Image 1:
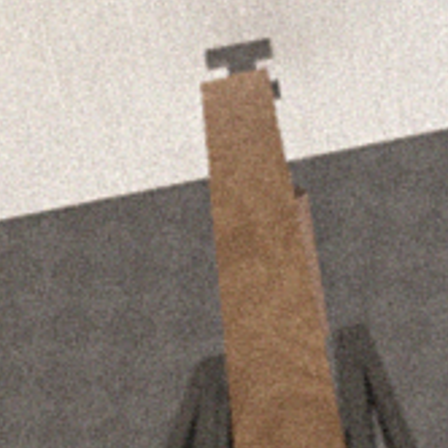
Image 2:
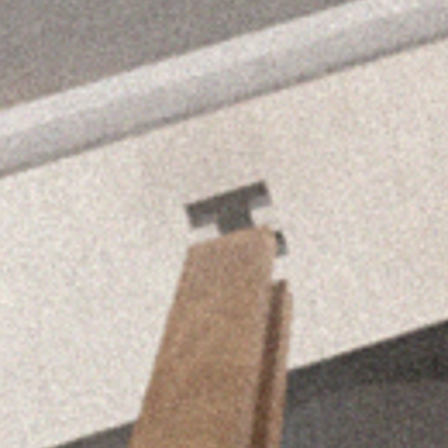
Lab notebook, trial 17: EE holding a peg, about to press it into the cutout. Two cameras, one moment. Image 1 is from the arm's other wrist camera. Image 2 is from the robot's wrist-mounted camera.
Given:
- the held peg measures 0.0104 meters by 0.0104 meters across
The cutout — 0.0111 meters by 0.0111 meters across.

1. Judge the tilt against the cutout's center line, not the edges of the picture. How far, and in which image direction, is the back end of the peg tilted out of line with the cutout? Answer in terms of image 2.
5.7° to the left

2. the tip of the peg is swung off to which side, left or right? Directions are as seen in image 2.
right

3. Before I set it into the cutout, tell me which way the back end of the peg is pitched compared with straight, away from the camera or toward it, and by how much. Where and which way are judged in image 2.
Toward the camera by 5.3°
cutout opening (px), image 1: (242, 74)
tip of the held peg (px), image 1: (240, 104)
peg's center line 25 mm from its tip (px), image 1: (253, 191)
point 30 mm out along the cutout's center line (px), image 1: (237, 153)
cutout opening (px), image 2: (236, 229)
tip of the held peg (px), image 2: (241, 273)
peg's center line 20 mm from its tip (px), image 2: (229, 336)
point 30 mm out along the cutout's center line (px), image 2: (246, 337)
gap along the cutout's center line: 13 mm
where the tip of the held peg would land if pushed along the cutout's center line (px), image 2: (237, 231)
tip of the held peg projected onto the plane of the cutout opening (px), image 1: (242, 73)

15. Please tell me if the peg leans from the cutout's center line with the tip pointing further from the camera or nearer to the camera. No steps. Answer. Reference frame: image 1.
nearer
